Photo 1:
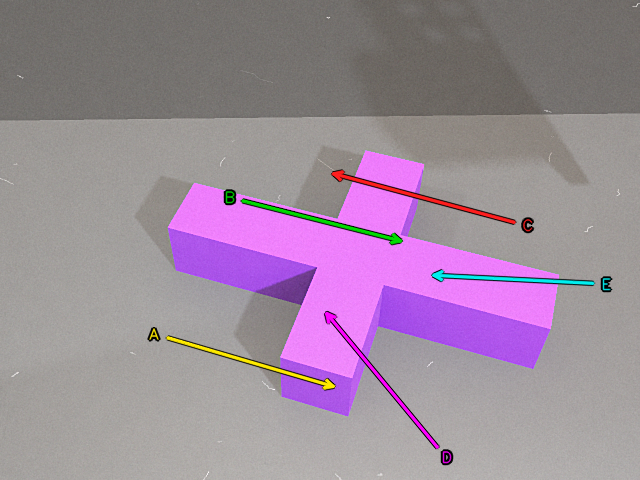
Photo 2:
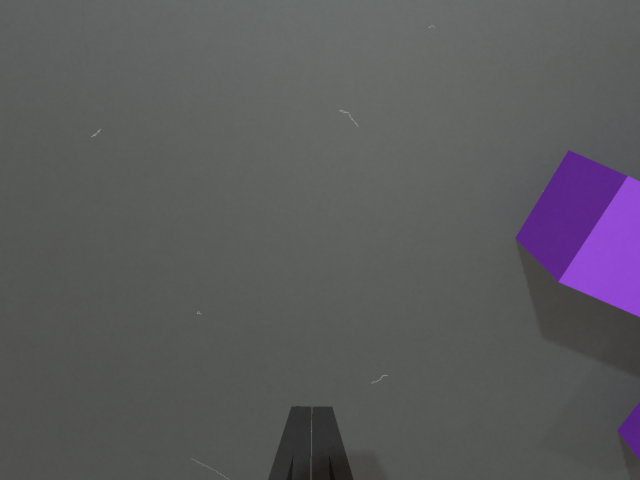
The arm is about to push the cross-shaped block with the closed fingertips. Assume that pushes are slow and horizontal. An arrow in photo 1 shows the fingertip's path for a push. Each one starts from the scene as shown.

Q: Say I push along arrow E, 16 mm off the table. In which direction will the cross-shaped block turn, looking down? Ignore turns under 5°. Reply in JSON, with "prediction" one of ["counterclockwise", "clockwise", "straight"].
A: {"prediction": "clockwise"}

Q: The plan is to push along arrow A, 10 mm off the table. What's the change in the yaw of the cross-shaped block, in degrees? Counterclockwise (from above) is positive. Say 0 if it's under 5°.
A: 18

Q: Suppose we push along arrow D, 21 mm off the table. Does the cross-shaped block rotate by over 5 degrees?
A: Yes.

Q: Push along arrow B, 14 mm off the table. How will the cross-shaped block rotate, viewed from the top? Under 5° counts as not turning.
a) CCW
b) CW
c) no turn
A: b
